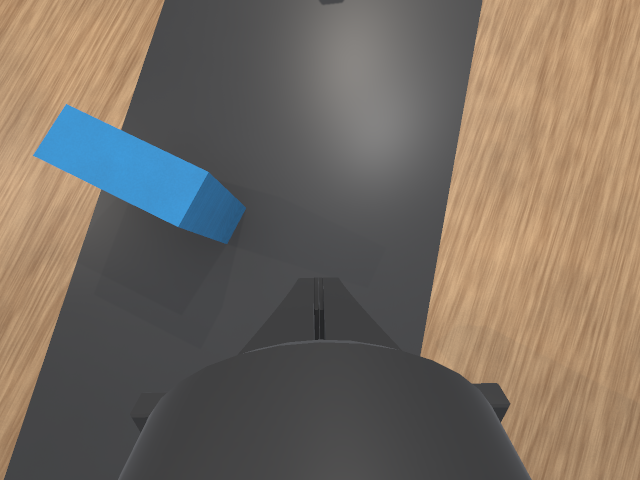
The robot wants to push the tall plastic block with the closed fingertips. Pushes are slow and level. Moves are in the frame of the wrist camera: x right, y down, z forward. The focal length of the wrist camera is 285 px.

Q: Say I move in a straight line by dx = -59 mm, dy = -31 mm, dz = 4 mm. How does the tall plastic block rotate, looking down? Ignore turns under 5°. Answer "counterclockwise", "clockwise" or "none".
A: none

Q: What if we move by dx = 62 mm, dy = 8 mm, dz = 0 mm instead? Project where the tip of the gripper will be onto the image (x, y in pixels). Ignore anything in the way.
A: (470, 311)

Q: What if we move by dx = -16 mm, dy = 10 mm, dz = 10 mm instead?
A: (283, 312)
